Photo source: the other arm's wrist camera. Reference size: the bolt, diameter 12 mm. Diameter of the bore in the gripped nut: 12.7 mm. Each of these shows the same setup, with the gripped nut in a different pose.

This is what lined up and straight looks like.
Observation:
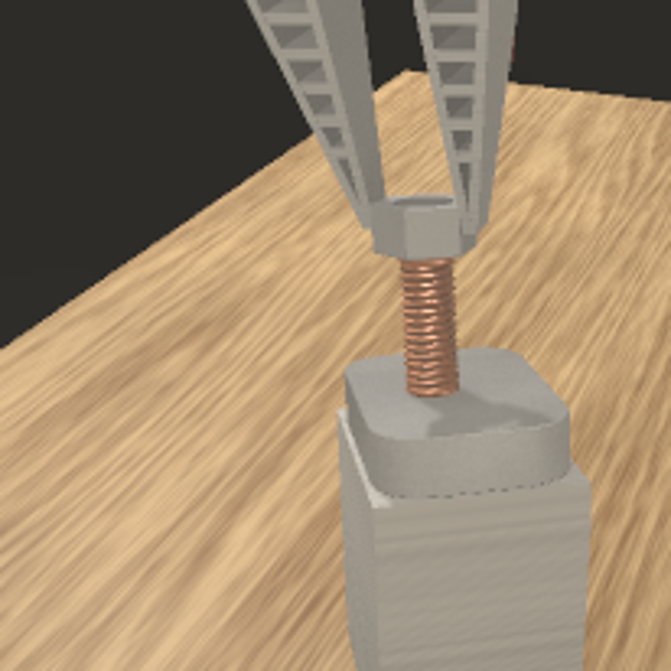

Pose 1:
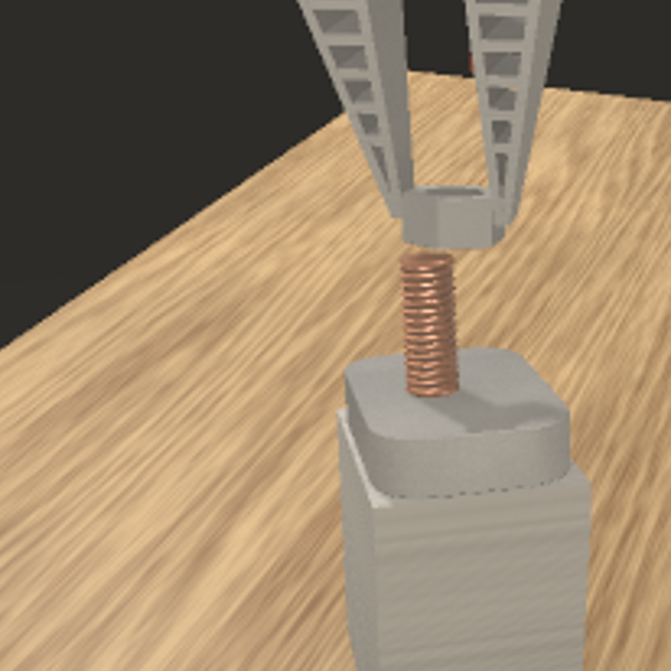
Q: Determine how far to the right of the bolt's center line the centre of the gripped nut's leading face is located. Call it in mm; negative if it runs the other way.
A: 6.0
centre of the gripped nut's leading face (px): (454, 240)
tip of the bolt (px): (426, 257)
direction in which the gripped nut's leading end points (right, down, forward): [-0.03, 0.95, 0.30]

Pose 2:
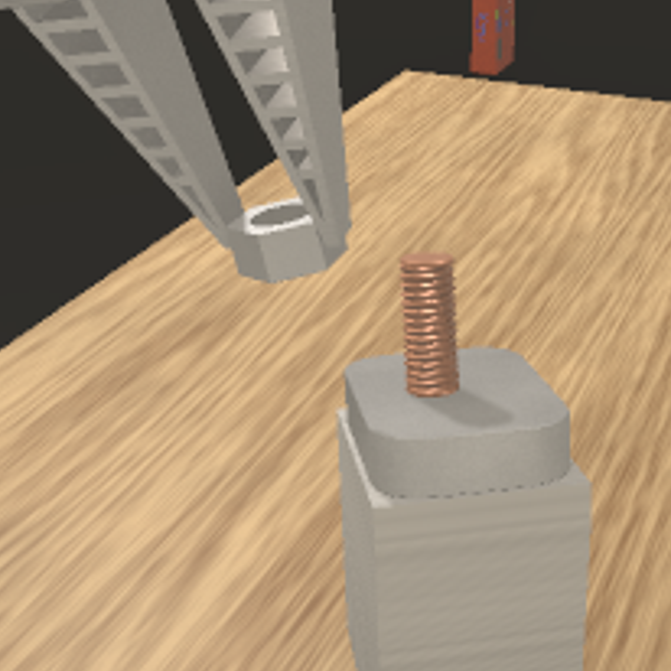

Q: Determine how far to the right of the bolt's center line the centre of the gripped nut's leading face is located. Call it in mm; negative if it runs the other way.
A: -26.8
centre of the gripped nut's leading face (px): (294, 262)
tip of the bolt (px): (426, 257)
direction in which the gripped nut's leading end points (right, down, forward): [0.15, 0.88, 0.44]

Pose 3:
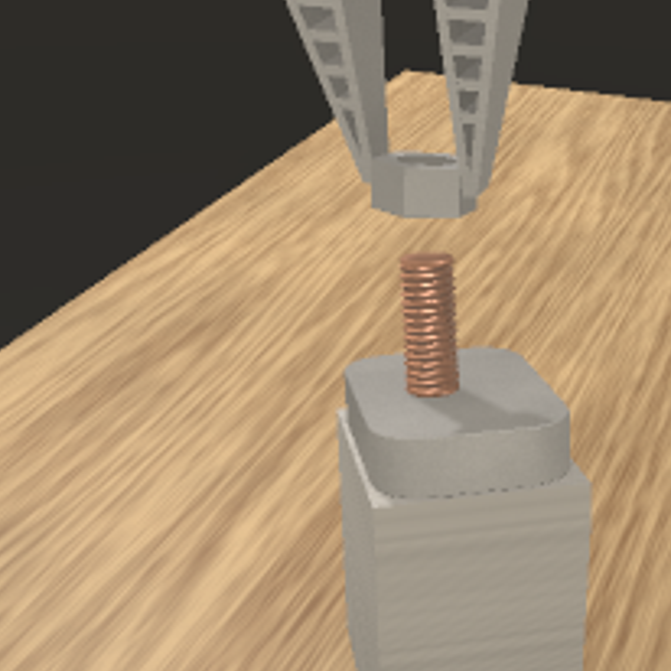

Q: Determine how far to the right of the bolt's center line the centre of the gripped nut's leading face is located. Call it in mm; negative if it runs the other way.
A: 0.2
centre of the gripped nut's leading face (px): (424, 209)
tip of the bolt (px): (426, 257)
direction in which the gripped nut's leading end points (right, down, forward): [-0.06, 0.94, 0.33]

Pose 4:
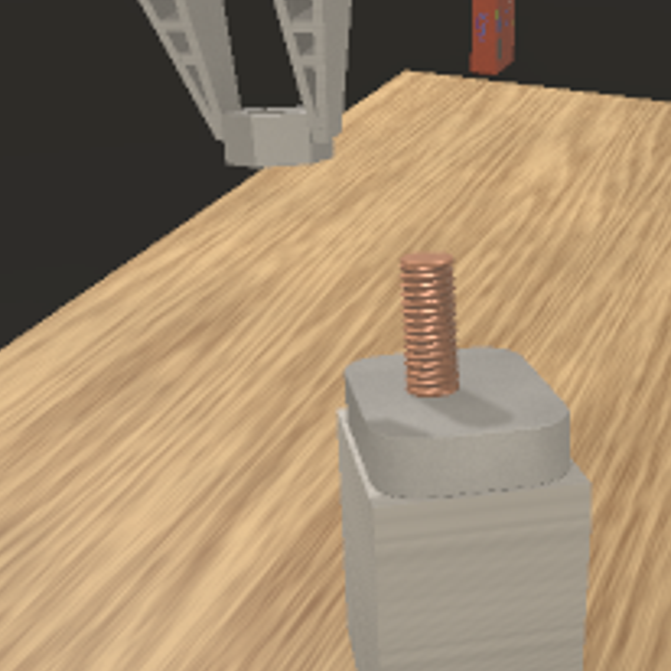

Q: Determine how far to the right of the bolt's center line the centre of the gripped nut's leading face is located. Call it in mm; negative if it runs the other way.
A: -28.8
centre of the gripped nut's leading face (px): (280, 161)
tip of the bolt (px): (426, 257)
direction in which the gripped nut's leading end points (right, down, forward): [0.03, 0.96, 0.29]

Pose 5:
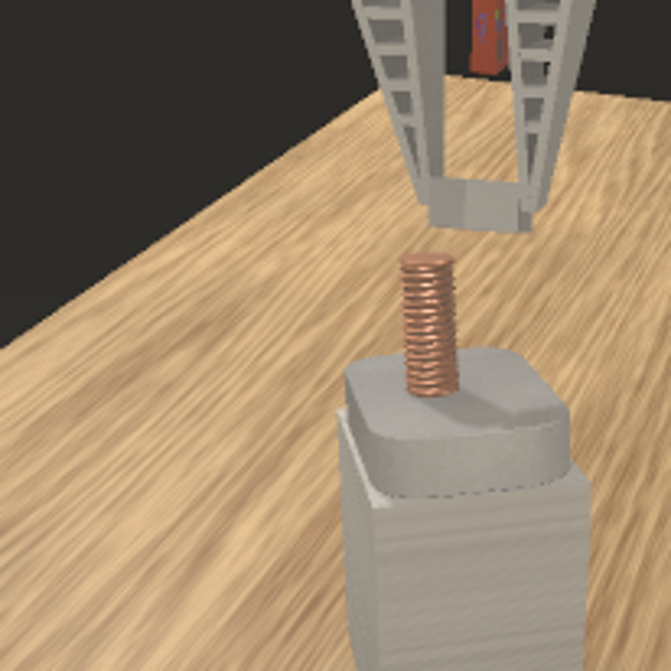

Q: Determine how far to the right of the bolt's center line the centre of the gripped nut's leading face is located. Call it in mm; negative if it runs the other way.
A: 11.5
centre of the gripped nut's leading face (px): (480, 230)
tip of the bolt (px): (426, 257)
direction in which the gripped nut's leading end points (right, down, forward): [-0.07, 0.99, 0.14]

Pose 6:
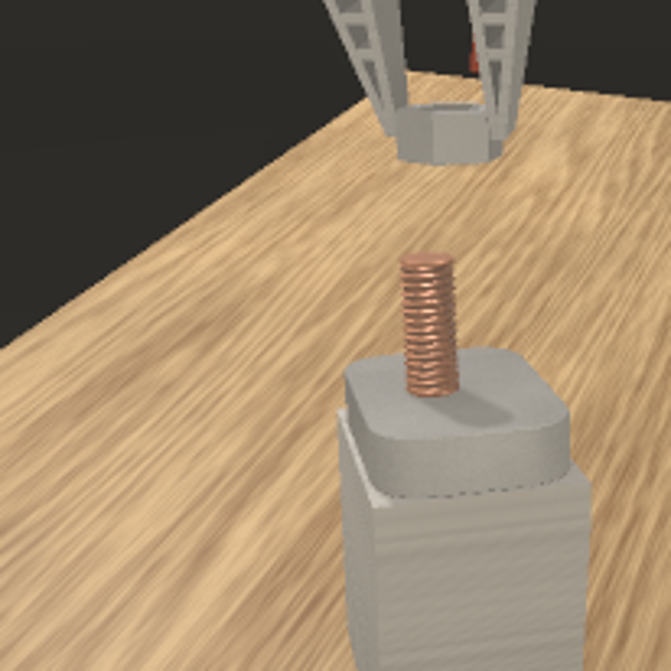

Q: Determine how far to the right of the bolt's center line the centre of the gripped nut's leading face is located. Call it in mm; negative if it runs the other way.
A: 6.0
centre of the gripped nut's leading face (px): (451, 158)
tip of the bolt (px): (426, 257)
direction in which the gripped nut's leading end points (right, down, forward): [0.01, 0.95, 0.31]

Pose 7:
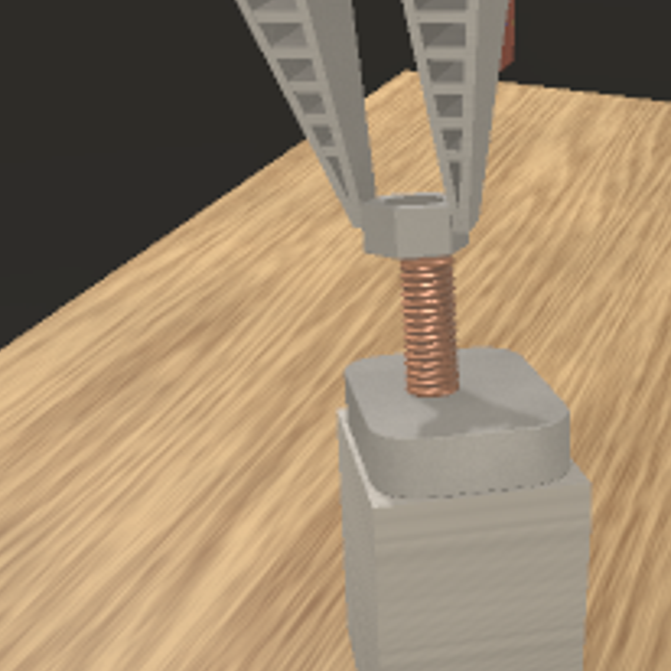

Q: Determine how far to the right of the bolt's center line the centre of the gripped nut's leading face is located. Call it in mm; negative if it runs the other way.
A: -1.8
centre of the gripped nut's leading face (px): (417, 249)
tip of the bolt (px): (426, 257)
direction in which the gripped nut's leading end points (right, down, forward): [0.02, 0.95, 0.31]
